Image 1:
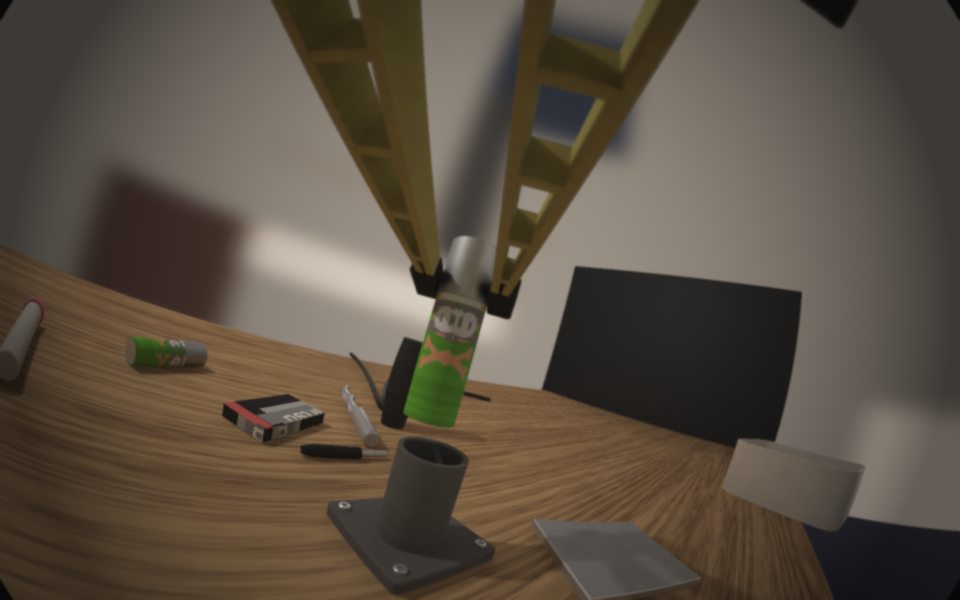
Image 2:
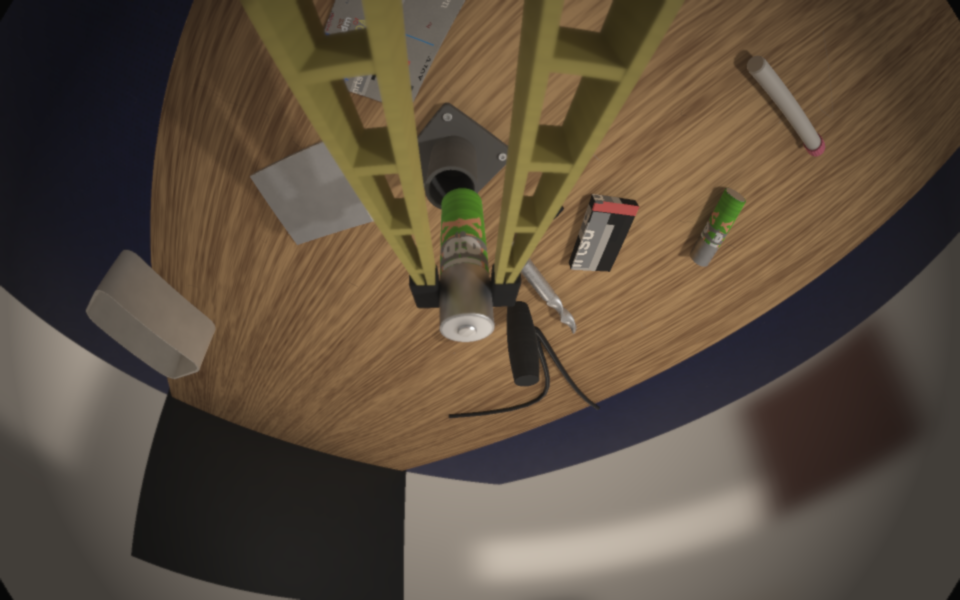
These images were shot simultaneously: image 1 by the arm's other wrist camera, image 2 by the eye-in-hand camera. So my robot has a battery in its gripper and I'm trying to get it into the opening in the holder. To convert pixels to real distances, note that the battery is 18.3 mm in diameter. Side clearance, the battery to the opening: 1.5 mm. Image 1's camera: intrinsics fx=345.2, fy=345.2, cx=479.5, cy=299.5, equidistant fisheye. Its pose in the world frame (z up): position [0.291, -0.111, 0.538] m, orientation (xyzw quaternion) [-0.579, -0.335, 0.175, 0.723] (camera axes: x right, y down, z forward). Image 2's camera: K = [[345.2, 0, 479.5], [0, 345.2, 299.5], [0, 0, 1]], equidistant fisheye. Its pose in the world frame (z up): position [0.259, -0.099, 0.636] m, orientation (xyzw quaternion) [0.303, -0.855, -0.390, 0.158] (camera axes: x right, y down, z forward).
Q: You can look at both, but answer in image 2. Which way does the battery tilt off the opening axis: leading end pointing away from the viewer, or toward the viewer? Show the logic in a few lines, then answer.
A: If it were straight, the battery would be seen about 34° from end-on
It's seen about 39° from end-on
Its tail end leans 39 - 34 = 5° away from the viewer, so its leading end points toward the viewer
Answer: toward
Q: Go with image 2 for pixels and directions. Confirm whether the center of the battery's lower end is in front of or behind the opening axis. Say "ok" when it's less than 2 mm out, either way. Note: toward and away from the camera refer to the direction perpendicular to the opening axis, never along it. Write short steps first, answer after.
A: Image 2: leading end at (461, 204), opening at (451, 189)
Image 1: leading end at (428, 420), opening at (433, 451)
Let g be the gap along the axis, d the offset away from image 2's camera, and s the offset to the right in image 2
s ≈ 5.0 mm
In image 2 it looks 6.2 mm out along the axis: 0.52 g + 0.85 d - 0.02 s = 6.2
In image 1 it looks 10.0 mm out along the axis: 0.94 g + 0.34 d + 0.05 s = 10.0
Solving: g = 9.9 mm, d = 1.4 mm
Answer: ok
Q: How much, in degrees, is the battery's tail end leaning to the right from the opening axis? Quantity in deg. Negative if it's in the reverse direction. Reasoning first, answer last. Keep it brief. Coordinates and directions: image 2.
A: Leading end at (461, 204)
50 mm back along its center line: (465, 293)
If it were straight, that would be at (461, 285)
The difference has a component of 4.5 px to the right
At about 2.86 px/mm, that's 4.5 / 2.86 = 1.6 mm
Its tail end leans asin(1.6 / 50) = 2° that way, so its leading end points to the left
Answer: 2
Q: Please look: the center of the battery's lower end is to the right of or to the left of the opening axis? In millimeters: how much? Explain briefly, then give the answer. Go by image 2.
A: Leading end at (461, 204), opening at (451, 189)
Gap along the axis ≈ 9.9 mm
Pushed straight in, it lands at (461, 192)
Its miss has a component of 10.6 px to the right
Scale that way ≈ 2.12 px/mm
Offset = 10.6 / 2.12 = 5.0 mm
Answer: right, 5.0 mm
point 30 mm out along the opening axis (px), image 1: (457, 370)
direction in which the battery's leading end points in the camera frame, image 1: [-0.26, 0.95, -0.19]
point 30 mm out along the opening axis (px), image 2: (449, 228)
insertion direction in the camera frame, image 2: [-0.03, -0.76, 0.65]
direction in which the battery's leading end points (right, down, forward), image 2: [-0.06, -0.81, 0.58]
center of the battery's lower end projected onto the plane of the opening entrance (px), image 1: (421, 445)
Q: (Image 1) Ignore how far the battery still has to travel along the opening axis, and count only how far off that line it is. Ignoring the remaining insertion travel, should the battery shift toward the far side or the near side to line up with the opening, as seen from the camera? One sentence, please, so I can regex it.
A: It should shift toward the near side.
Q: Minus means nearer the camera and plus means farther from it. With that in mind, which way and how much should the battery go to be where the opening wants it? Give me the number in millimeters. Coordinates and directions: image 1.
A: -2.2 mm
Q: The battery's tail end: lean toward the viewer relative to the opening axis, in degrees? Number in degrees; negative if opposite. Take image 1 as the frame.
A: -5
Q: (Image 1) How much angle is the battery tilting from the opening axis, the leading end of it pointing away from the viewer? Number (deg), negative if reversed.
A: -5
